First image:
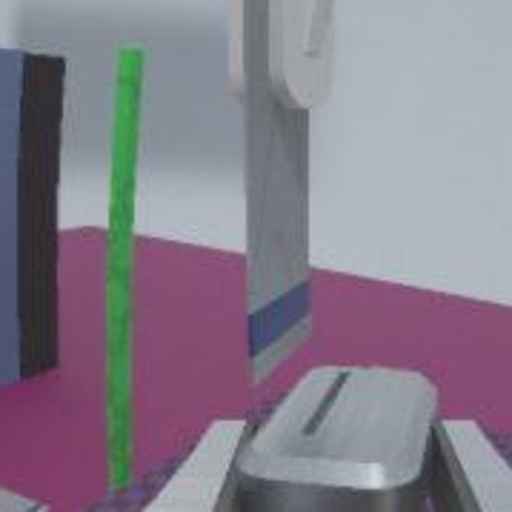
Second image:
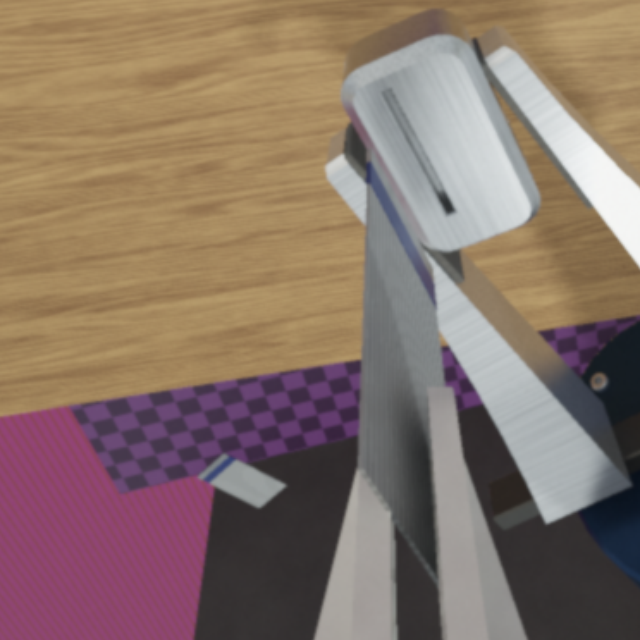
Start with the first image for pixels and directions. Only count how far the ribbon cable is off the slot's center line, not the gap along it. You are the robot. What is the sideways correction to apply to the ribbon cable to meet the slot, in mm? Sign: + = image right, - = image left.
+7 mm
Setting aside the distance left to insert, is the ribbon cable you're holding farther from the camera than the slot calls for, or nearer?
Nearer
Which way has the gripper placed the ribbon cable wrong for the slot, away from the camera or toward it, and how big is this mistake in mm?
Toward the camera, 3 mm.
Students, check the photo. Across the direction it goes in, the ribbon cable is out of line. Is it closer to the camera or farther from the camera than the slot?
Closer
